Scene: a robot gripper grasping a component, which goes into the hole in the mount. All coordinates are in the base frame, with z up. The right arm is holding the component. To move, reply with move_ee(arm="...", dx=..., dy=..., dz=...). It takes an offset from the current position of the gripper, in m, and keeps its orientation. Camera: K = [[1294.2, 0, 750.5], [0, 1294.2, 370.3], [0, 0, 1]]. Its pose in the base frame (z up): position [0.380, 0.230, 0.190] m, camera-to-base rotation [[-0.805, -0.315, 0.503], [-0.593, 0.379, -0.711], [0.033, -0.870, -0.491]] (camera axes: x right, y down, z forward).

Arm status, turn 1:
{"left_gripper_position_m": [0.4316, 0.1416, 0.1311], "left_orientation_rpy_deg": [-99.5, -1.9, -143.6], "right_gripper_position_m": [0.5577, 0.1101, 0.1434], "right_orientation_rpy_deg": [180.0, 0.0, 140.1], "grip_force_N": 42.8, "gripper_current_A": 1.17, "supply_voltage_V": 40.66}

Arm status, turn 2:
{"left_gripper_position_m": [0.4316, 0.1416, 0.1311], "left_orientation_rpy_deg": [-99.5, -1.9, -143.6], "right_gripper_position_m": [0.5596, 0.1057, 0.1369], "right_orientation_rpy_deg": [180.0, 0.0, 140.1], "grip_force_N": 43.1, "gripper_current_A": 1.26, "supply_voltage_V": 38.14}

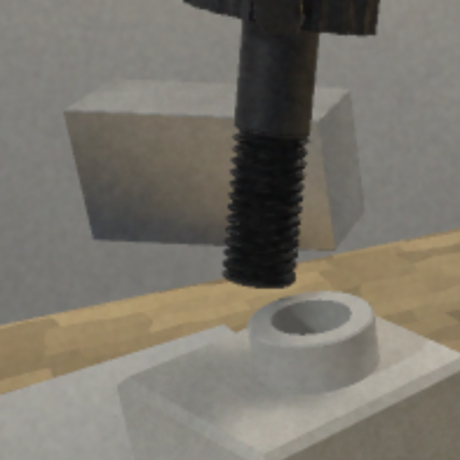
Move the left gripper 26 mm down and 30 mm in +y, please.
move_ee(arm="left", dx=0.0000, dy=0.0300, dz=-0.0260)

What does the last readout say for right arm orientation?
[180.0, 0.0, 140.1]
